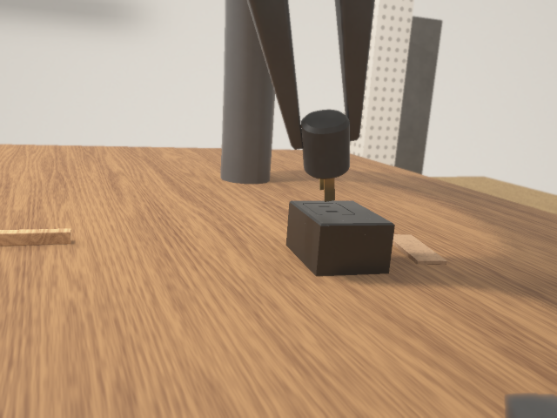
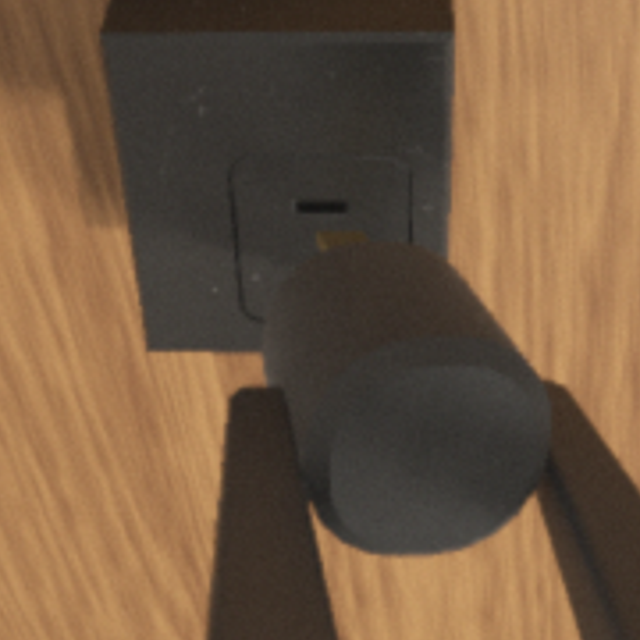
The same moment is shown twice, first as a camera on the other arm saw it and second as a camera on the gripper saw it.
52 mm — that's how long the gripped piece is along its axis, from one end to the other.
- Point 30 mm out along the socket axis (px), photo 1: [332, 160]
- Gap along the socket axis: 0.91 cm
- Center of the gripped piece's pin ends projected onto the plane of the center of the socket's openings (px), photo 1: [325, 209]
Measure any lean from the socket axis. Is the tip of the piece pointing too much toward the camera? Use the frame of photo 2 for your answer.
No
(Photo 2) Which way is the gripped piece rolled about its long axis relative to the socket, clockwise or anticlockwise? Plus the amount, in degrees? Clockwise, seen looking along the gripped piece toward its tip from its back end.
7° clockwise
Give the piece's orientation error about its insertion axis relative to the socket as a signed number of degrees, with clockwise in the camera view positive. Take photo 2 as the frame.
7°
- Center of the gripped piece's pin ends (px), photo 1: [327, 194]
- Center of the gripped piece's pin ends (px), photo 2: [335, 279]
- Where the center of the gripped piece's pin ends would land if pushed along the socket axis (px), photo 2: [337, 235]
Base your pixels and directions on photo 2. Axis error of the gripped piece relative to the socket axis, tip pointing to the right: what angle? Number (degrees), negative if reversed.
-13
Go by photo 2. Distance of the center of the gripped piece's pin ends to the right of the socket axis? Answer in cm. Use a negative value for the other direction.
0.21
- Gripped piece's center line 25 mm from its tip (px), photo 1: [326, 160]
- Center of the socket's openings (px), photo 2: [322, 243]
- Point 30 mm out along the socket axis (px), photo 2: [310, 400]
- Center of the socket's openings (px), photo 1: [328, 208]
